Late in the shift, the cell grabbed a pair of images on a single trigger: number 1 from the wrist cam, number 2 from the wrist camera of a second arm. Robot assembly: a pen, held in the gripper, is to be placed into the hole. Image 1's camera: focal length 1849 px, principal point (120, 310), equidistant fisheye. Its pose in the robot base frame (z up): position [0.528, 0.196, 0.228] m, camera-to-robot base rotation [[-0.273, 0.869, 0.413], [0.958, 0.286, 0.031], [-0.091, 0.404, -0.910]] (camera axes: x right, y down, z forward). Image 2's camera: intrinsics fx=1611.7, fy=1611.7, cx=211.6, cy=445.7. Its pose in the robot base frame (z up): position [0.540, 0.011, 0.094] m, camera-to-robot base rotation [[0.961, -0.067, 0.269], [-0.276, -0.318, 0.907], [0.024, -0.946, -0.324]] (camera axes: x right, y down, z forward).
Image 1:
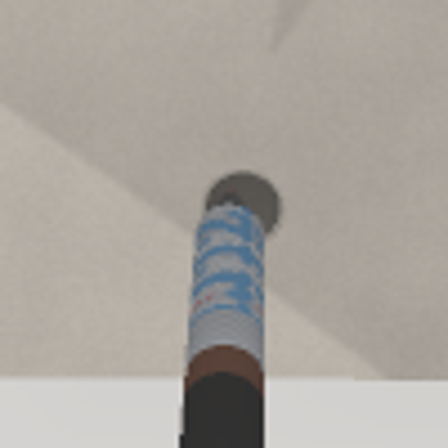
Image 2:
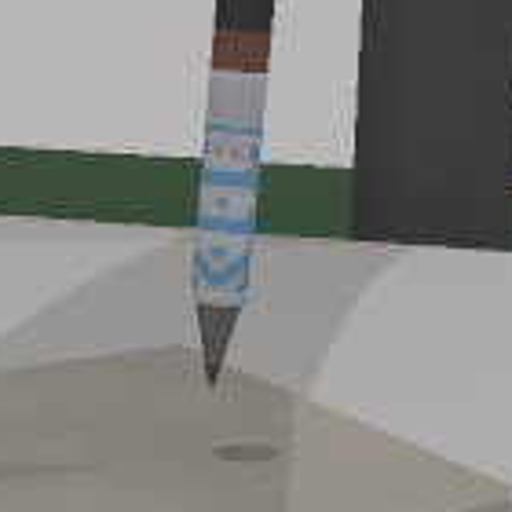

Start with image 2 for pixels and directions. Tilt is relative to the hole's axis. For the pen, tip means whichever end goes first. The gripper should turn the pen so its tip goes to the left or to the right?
So the tip goes to the right.
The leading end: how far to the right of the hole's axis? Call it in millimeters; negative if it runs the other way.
-4.7
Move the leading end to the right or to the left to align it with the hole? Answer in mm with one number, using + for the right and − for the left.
+4.7
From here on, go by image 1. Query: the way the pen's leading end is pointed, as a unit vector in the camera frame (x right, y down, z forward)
[0.07, -0.48, 0.87]
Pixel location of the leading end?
(231, 189)
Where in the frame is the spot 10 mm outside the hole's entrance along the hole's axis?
(240, 240)
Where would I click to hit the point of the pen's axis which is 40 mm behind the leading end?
(224, 371)
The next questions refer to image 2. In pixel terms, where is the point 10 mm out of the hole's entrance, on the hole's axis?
(245, 381)
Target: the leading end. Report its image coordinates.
(211, 385)
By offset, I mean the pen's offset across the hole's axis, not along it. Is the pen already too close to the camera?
Yes
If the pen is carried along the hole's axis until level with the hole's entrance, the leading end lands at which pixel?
(209, 459)
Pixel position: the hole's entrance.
(243, 449)
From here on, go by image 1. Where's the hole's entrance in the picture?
(243, 209)
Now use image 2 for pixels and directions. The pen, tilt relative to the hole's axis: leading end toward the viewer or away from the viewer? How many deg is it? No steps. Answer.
Toward, 3.8°
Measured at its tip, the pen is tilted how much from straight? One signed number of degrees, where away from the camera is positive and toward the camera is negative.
-3.8°
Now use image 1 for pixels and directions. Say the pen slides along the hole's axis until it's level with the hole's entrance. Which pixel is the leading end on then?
(234, 159)
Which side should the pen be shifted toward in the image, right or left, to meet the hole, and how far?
Right, 1.6 mm
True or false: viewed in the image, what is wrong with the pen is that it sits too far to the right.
False
